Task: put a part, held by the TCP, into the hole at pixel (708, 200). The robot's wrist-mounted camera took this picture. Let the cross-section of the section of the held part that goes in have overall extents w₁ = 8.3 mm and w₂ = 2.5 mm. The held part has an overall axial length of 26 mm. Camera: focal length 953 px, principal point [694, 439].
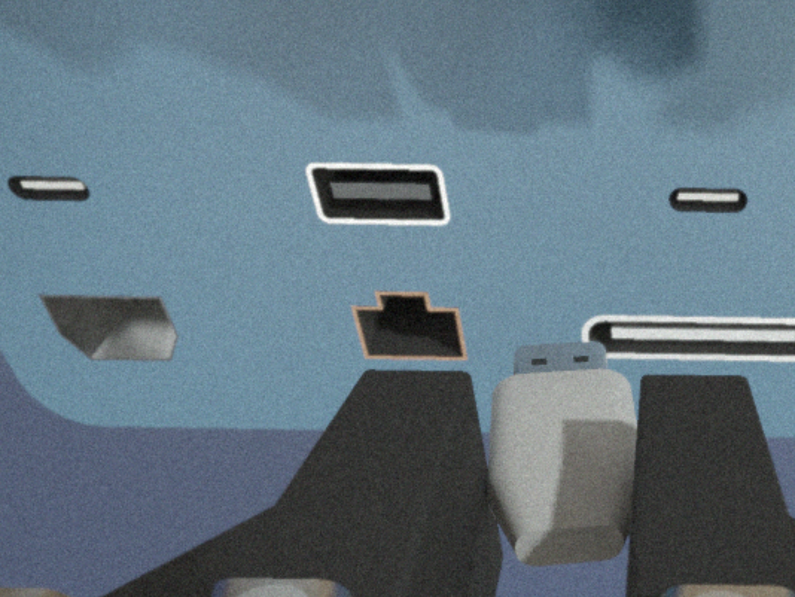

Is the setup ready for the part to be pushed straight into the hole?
No. Tilt the part's back end 7° to the left and 7° away from the viewer, pivoting on its tip. Move the part 13.4 mm to the right and 2.5 mm toward the viewer. Then guide it straight in.
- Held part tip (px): [560, 353]
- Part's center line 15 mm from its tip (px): [565, 450]
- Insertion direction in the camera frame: [0.00, -0.67, 0.74]
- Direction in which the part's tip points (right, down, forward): [-0.14, -0.58, 0.80]
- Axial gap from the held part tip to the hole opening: 26.8 mm
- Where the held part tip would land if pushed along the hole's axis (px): [586, 208]
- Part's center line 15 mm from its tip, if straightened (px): [539, 468]
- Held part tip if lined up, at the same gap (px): [710, 345]
